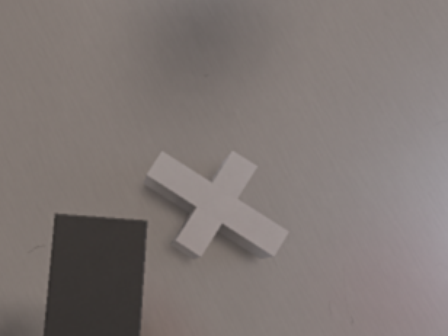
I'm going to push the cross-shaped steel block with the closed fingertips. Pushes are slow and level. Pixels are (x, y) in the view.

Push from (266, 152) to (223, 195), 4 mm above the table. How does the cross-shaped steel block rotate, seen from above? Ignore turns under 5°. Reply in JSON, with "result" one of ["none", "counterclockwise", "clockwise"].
{"result": "none"}
